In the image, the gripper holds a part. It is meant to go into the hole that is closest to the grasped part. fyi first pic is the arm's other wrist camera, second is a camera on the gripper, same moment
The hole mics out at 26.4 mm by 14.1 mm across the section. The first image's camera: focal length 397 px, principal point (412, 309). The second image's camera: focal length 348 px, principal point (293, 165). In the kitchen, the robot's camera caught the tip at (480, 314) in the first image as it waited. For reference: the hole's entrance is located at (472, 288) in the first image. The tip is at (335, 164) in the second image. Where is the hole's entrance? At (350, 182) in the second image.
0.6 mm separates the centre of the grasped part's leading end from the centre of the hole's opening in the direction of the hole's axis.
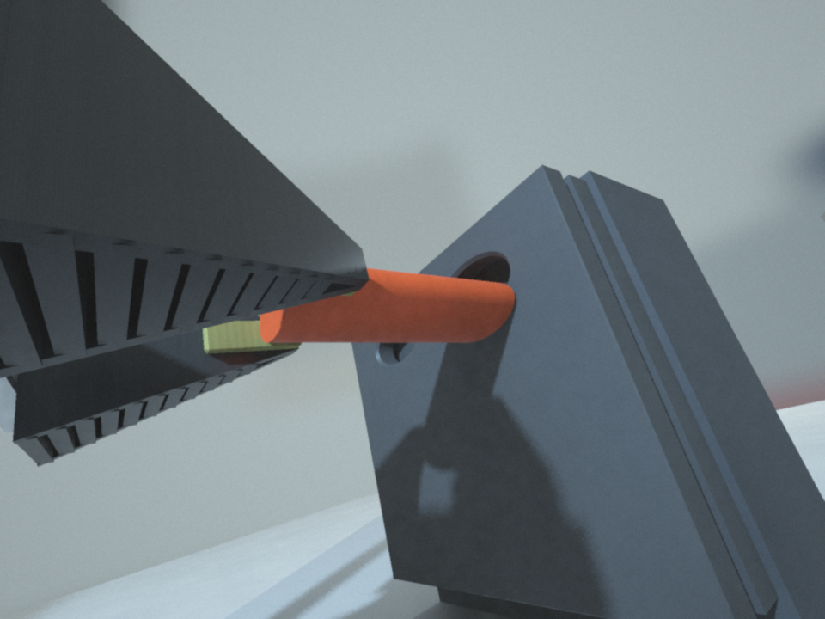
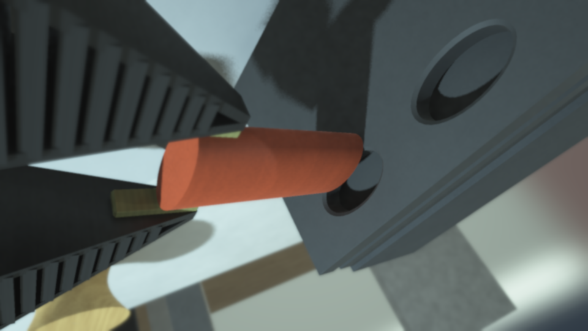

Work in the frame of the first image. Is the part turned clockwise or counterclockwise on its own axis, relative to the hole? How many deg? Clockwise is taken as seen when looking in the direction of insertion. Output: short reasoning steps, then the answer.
Across its tip, its midline runs from (474, 292) to (486, 336)
Matched to the hole, that would run from (474, 292) to (486, 336)
So it's rolled about 0°
Final answer: 0°

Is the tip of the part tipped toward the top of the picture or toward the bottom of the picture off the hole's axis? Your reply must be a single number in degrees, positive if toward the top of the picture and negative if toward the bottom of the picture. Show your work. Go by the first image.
Tip at (480, 314)
30 mm back along its center line: (379, 308)
If it were straight, that would be at (382, 312)
The difference has a component of 3.0 px toward the top of the picture
At about 4.51 px/mm, that's 3.0 / 4.51 = 0.7 mm
Its back end leans asin(0.7 / 30) = 1° that way, so its tip points toward the bottom of the picture
Final answer: -1

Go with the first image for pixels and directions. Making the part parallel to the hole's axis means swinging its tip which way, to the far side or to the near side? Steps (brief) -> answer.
Tip at (480, 314)
30 mm back along its center line: (379, 308)
If it were straight, that would be at (382, 312)
The difference has a component of 3.2 px to the far side
At about 2.33 px/mm, that's 3.2 / 2.33 = 1.4 mm
Its back end leans asin(1.4 / 30) = 3° that way, so its tip points to the near side
Final answer: Far side

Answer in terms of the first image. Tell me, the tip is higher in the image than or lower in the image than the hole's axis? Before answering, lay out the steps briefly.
Tip at (480, 314), hole at (472, 288)
Gap along the axis ≈ 0.6 mm
Pushed straight in, it lands at (481, 314)
Its miss has a component of 25.1 px toward the bottom of the picture
Scale that way ≈ 3.72 px/mm
Offset = 25.1 / 3.72 = 6.7 mm
Final answer: Lower

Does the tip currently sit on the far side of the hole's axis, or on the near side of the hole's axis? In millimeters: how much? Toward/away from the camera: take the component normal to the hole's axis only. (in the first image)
Near side, 4.1 mm

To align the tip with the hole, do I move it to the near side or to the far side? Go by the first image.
Far side
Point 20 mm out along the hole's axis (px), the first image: (412, 284)
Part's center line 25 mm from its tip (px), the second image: (275, 166)
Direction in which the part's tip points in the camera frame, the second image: [0.73, -0.02, 0.68]
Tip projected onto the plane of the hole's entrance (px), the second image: (336, 164)

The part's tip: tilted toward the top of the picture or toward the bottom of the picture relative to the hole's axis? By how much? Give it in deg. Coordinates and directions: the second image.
Up, 1°
